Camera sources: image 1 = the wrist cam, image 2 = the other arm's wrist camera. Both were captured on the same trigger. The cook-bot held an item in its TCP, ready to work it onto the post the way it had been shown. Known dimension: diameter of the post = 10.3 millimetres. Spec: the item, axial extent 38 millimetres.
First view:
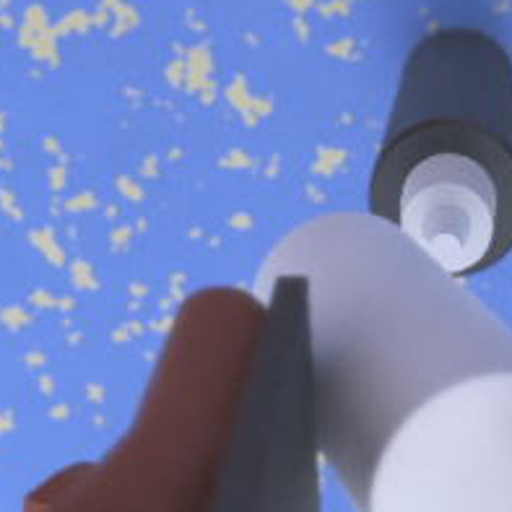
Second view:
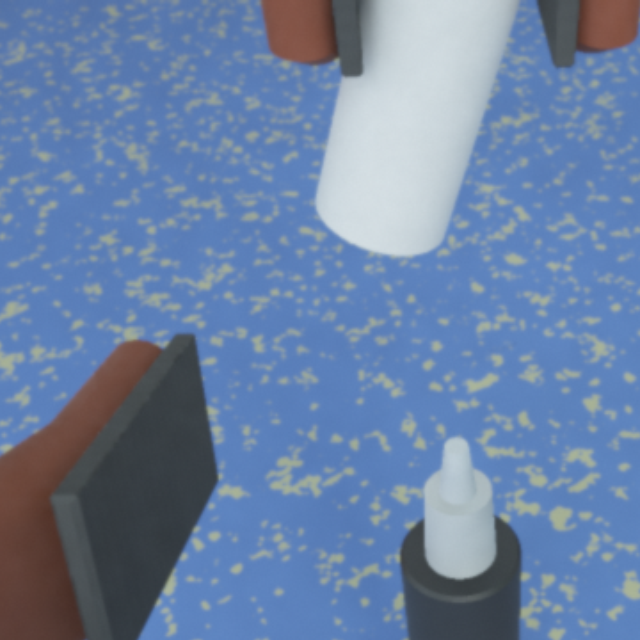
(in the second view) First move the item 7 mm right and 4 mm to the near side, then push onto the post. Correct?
Not yet. Tilt the item's rear end 17.5° left, pivoting on its leading end. Then make that move, and push it straight on.
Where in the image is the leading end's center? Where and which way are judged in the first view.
(344, 303)
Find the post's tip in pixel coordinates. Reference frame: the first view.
(444, 249)
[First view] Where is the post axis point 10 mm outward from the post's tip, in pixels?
(442, 276)
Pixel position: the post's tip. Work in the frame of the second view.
(456, 445)
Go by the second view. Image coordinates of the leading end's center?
(380, 217)
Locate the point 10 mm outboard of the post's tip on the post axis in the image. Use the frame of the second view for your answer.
(453, 388)
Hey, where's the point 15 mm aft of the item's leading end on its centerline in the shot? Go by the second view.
(414, 93)
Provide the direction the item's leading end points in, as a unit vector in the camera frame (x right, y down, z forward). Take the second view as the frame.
[-0.31, 0.70, 0.64]
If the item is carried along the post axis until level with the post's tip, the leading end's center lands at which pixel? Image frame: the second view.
(400, 429)
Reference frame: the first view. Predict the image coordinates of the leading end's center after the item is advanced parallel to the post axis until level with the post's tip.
(371, 208)
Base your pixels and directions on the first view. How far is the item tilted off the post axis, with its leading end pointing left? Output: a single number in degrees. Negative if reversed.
17.5
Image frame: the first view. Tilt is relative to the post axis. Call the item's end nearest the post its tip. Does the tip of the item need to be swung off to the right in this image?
Yes.
